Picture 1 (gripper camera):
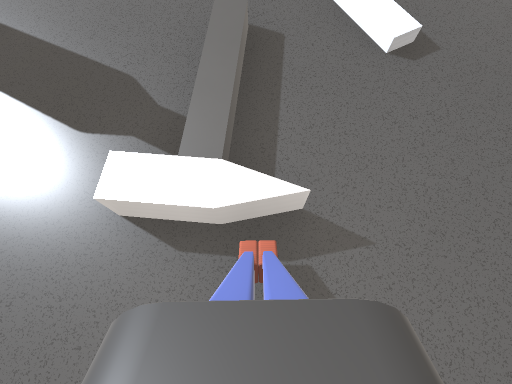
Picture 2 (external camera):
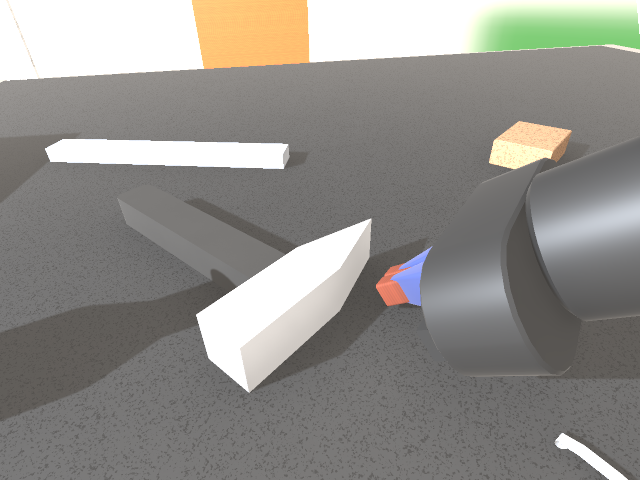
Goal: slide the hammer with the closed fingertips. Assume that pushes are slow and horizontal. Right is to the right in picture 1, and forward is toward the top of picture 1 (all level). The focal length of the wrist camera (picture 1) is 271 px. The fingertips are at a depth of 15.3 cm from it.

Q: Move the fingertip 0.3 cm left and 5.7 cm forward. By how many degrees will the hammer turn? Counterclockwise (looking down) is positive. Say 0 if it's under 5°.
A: 36

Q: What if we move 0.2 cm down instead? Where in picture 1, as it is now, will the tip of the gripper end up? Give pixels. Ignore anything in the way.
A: (258, 250)

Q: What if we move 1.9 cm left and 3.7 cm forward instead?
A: (227, 189)

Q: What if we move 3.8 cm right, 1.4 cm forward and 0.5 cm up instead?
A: (325, 223)
